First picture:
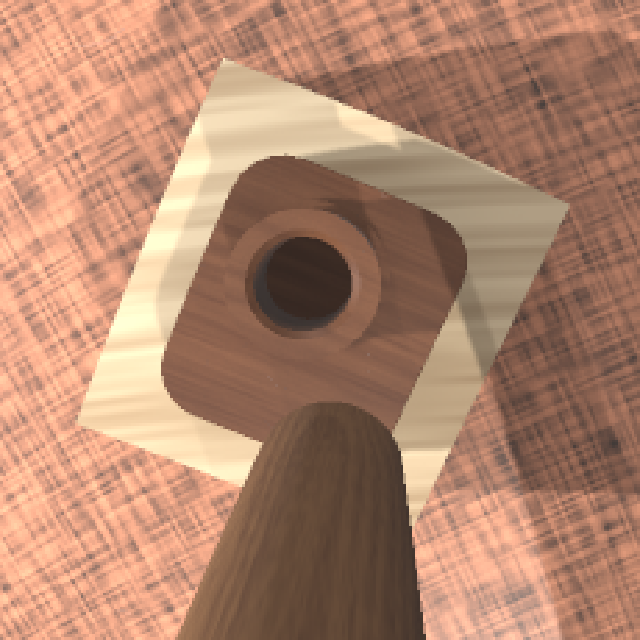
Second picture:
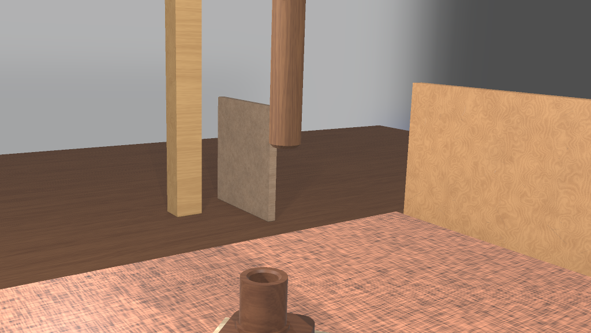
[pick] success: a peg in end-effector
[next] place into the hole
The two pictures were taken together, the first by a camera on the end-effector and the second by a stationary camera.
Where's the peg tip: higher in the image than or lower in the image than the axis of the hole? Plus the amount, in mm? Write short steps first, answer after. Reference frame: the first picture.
Tip at (330, 469), hole at (302, 284)
Gap along the axis ≈ 82.3 mm
Pushed straight in, it lands at (344, 378)
Its miss has a component of 94.2 px toward the bottom of the picture
Scale that way ≈ 5.2 px/mm
Offset = 94.2 / 5.2 = 18.1 mm
Answer: 18.1 mm lower
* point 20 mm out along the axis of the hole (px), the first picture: (295, 291)
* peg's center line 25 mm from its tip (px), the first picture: (322, 522)
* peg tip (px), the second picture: (284, 146)
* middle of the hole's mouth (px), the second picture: (264, 276)
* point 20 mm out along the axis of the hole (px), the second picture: (264, 244)
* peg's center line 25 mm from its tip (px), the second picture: (286, 101)
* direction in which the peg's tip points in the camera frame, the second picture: [-0.03, 0.98, 0.20]
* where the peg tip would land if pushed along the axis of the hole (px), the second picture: (280, 287)
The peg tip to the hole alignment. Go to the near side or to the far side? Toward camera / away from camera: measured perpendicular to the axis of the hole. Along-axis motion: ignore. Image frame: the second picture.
far side
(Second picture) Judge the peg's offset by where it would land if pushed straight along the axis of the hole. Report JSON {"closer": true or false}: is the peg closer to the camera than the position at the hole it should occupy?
{"closer": true}
